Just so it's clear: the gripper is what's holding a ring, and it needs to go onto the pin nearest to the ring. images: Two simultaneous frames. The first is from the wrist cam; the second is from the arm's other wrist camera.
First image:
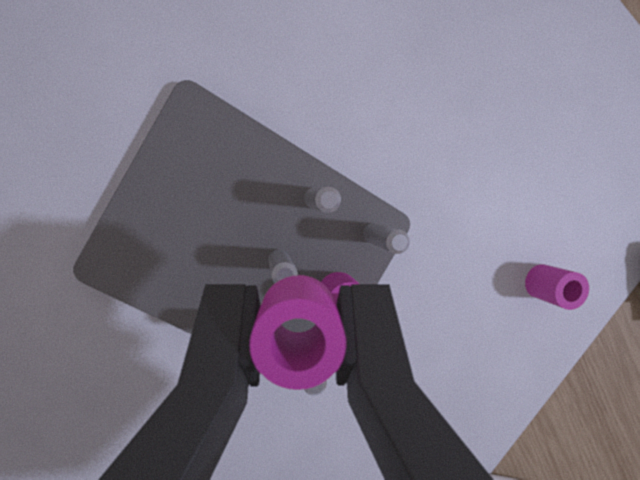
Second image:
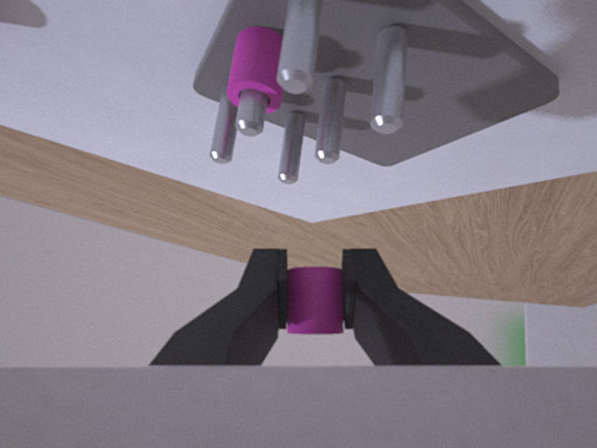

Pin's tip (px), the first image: x=285, y=275
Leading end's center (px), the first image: x=298, y=311
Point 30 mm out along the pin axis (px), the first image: x=295, y=303
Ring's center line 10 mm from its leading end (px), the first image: x=298, y=327
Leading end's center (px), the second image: x=314, y=269
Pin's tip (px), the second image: x=326, y=160
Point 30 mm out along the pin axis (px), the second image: x=316, y=249
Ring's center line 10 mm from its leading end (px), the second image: x=314, y=302
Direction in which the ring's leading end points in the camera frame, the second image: [0.00, -0.97, 0.24]
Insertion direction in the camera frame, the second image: [0.12, -0.96, 0.23]
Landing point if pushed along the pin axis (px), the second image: x=326, y=160
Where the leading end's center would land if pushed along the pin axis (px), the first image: x=285, y=275
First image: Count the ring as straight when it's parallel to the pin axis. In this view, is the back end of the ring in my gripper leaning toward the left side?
Yes
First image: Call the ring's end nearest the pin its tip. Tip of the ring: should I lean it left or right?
Left.
